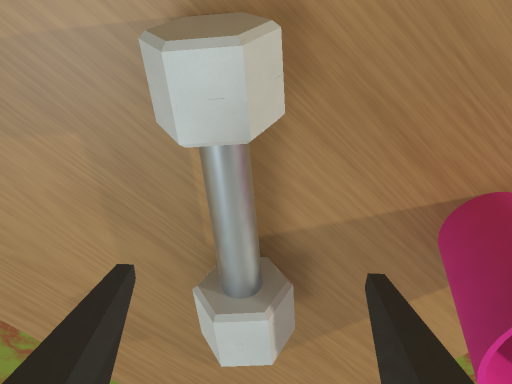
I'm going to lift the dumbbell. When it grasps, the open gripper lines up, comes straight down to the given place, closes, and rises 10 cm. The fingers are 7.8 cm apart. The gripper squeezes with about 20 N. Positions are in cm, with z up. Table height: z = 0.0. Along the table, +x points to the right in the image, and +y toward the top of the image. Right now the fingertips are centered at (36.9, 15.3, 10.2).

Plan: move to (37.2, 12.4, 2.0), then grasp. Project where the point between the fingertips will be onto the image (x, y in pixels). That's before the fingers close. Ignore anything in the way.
(260, 208)

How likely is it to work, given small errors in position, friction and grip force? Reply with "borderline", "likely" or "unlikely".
likely

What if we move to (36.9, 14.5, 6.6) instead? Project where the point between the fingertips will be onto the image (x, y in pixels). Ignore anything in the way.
(253, 228)

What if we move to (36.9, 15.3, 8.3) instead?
(252, 239)

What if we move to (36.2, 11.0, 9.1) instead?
(235, 333)

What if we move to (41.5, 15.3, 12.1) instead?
(403, 320)
